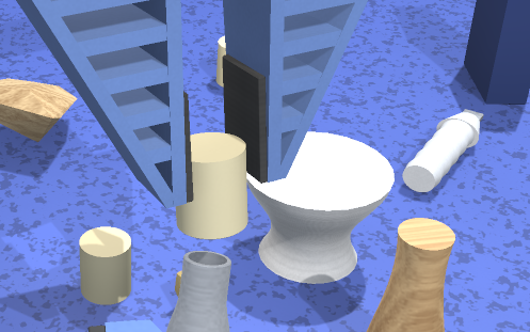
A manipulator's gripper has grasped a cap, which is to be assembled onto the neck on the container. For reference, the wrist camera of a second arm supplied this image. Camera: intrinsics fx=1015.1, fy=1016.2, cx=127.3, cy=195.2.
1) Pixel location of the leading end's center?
x=212, y=222
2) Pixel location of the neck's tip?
x=207, y=258
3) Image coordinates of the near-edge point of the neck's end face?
x=206, y=266
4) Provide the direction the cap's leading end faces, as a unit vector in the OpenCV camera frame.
[0.08, 0.89, 0.45]
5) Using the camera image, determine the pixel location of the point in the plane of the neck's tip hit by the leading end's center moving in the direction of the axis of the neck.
x=205, y=276
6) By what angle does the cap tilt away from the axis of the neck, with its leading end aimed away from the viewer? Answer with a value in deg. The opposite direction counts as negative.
12
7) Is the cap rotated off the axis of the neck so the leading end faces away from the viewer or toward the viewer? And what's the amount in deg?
12 degrees away
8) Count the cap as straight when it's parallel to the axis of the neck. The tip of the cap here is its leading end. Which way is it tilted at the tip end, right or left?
right
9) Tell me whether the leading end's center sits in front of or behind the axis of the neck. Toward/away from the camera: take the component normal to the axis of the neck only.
in front
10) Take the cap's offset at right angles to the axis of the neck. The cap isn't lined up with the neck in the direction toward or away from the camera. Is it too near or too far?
Too near
